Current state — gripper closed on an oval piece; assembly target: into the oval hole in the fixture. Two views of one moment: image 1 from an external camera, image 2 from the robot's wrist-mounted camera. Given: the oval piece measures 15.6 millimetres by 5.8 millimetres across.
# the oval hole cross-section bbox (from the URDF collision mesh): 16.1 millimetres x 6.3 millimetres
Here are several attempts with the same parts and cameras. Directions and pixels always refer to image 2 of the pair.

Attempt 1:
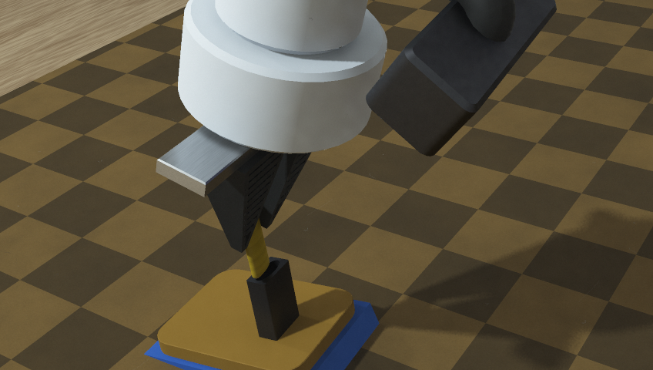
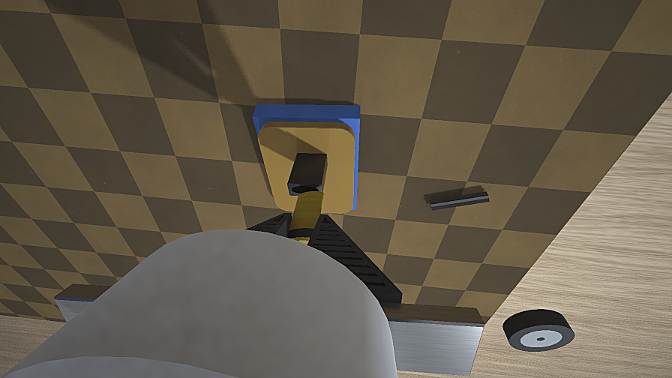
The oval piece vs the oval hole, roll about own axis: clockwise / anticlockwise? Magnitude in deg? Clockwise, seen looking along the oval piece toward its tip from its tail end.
15° anticlockwise
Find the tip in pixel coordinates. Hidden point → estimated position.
[311, 193]
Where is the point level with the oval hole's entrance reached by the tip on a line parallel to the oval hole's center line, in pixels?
[312, 190]
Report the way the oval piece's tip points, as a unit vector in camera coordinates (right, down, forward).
[0.11, -0.73, 0.68]
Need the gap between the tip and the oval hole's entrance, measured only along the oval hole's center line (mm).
3

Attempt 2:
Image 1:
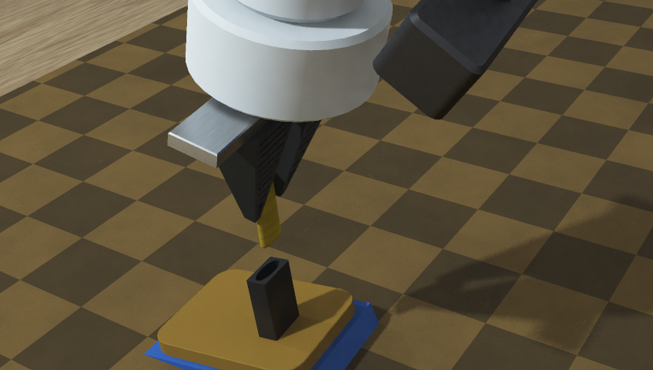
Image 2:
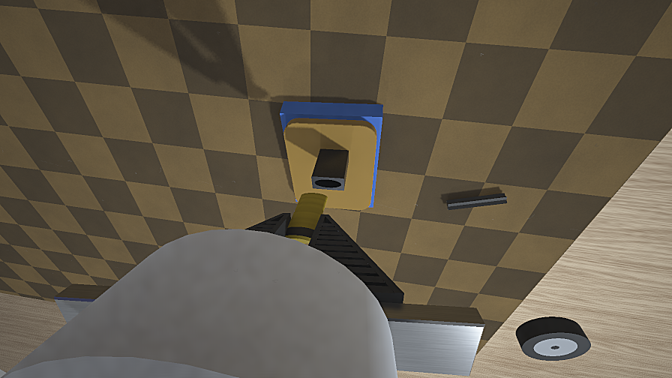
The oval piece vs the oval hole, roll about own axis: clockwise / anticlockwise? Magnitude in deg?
5° anticlockwise
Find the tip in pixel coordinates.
[314, 195]
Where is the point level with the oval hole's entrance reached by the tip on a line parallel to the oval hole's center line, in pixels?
[318, 182]
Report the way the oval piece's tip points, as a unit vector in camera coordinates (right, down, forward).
[0.19, -0.67, 0.72]
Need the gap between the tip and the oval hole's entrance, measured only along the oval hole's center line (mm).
11
